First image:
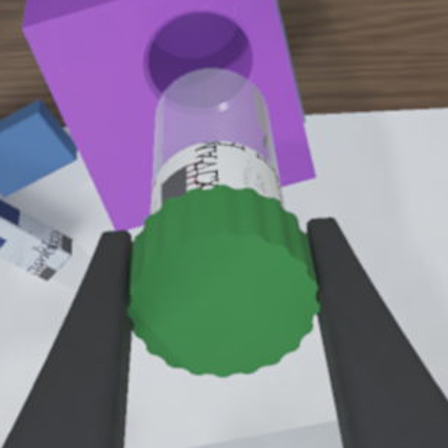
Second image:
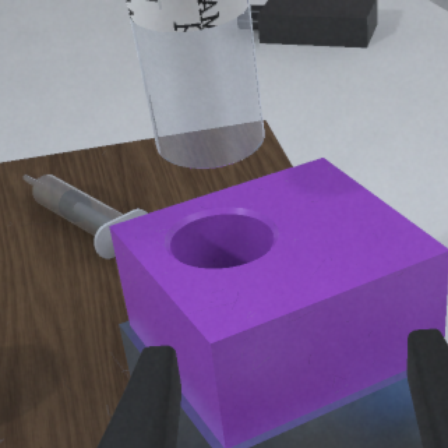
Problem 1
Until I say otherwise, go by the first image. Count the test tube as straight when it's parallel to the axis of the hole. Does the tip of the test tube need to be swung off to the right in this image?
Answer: No.
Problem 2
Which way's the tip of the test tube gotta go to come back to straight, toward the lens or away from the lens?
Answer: Toward
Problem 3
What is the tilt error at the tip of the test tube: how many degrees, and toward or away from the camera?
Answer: 3° away from the camera
